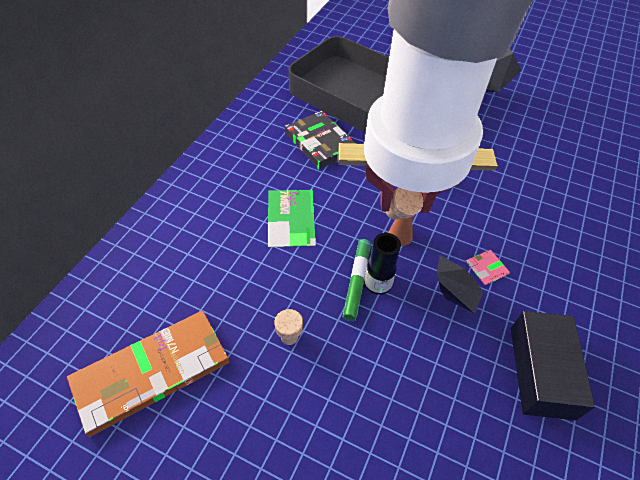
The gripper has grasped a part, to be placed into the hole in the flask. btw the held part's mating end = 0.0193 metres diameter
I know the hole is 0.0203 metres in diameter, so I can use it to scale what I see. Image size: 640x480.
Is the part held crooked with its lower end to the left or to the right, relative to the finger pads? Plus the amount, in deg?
Left, 12 degrees

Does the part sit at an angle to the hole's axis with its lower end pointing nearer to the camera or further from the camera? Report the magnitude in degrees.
Further, 19 degrees

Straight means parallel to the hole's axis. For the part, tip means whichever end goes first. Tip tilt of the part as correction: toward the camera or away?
As correction, the tip should be tilted 19° toward the camera.

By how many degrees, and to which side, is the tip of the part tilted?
17° to the left

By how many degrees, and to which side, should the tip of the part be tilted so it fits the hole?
17° to the right

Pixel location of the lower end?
[394, 210]

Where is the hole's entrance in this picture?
[387, 243]

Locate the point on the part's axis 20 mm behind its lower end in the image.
[403, 203]

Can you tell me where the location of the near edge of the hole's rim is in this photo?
[385, 251]

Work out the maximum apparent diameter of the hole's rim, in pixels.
21 px

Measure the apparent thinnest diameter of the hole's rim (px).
16 px

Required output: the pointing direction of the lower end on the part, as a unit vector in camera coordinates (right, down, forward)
[-0.23, 0.24, 0.94]

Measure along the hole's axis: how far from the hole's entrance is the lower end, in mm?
46.7 mm

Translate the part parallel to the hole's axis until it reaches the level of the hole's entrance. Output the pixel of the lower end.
[387, 241]

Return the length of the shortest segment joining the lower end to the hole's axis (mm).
2.0 mm
